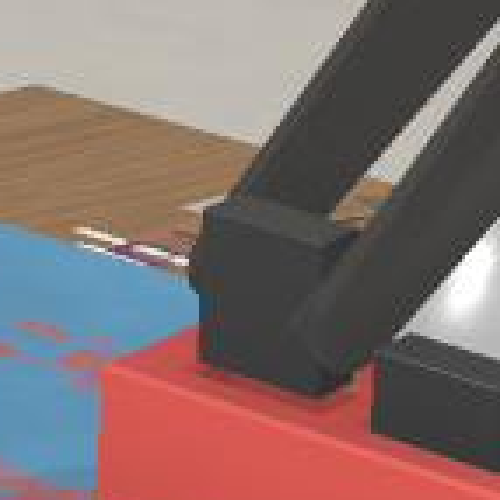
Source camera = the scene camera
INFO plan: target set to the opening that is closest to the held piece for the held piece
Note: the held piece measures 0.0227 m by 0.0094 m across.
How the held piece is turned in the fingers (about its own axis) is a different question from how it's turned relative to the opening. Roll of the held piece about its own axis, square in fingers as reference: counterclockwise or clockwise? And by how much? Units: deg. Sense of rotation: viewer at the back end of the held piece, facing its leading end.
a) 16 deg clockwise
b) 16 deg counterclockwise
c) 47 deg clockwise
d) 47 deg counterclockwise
b
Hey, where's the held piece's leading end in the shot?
(275, 372)
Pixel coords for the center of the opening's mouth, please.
(276, 379)
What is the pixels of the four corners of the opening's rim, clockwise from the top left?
(190, 369), (235, 348), (364, 389), (319, 411)
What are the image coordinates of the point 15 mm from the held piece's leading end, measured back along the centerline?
(278, 280)
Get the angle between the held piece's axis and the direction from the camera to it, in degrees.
67
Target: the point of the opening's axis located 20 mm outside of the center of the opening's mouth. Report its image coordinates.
(281, 257)
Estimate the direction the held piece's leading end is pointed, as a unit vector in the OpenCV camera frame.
[-0.04, 0.95, 0.32]
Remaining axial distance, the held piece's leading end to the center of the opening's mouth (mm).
1 mm
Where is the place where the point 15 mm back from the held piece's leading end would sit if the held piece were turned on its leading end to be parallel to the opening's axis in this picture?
(278, 280)
